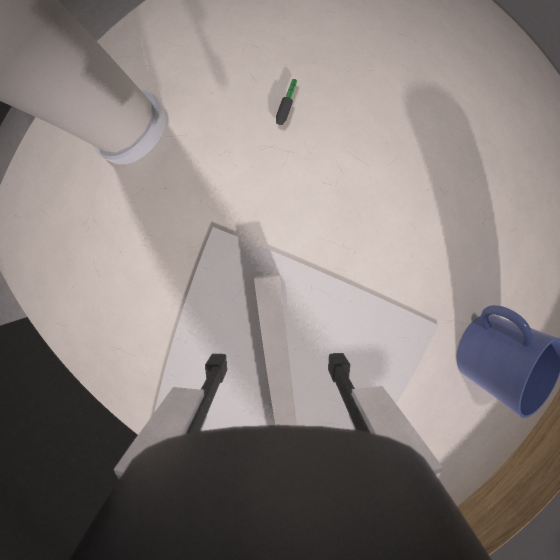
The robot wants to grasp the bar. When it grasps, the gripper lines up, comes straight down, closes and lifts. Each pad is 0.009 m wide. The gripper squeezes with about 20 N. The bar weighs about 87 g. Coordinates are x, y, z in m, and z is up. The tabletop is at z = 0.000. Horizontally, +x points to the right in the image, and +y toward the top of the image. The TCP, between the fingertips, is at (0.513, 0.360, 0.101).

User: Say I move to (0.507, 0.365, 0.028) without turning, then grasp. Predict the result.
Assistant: The fingers miss it, and close on air.

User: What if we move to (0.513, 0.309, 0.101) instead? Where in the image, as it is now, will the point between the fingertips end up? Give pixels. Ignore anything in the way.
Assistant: (277, 429)

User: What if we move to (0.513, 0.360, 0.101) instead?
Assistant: (277, 362)
